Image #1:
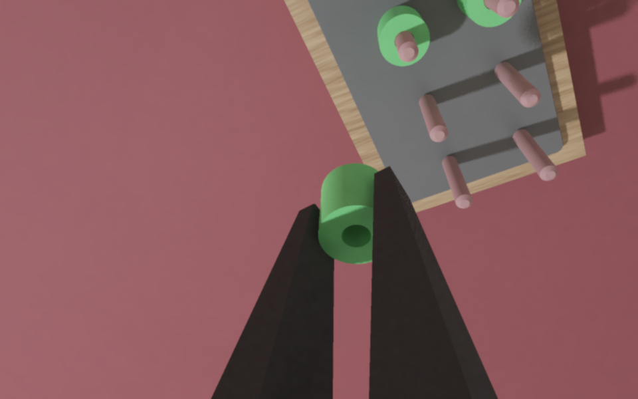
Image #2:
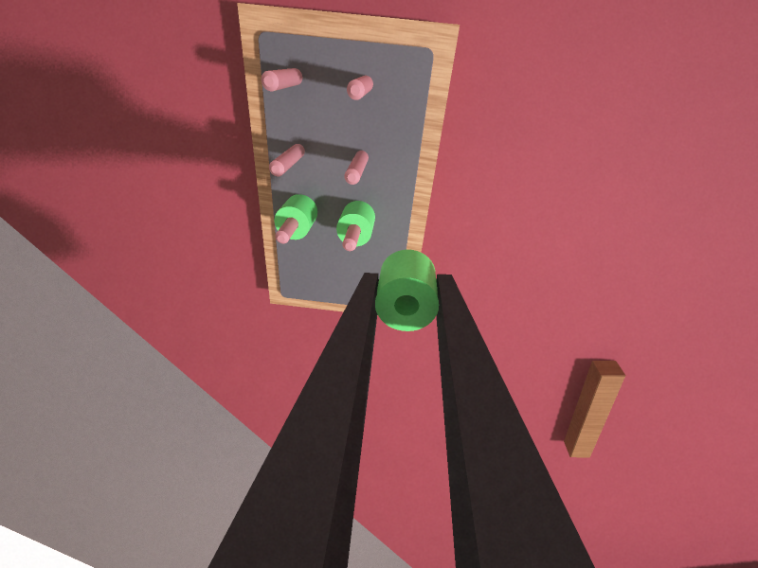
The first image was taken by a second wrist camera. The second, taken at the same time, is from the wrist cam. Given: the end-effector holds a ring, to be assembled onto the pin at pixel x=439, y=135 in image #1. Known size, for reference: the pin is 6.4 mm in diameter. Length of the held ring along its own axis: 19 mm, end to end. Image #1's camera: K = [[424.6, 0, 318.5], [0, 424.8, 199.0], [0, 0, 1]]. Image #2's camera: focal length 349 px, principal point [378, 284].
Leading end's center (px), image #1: [354, 191]
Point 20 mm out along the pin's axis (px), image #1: [449, 162]
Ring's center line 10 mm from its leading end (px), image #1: [355, 213]
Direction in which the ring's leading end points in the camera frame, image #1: [0.05, -0.58, 0.82]
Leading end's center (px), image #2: [407, 274]
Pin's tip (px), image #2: [351, 177]
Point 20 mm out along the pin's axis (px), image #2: [343, 194]
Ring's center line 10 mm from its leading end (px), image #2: [407, 289]
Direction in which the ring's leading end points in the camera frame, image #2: [0.09, -0.50, 0.86]
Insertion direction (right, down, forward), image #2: [0.08, -0.54, 0.84]
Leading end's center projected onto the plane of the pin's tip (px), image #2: [408, 220]
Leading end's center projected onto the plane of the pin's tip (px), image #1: [355, 125]
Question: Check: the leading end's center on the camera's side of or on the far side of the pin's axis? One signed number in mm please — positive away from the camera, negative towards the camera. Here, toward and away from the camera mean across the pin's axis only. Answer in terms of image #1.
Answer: -10
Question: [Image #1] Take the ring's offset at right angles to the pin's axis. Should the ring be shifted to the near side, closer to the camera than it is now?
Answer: No
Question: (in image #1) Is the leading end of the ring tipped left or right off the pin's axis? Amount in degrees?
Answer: 1 degree left
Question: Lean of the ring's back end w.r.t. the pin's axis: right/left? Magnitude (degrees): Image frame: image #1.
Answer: 1 degree right
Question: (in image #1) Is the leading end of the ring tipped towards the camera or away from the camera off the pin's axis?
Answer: Towards
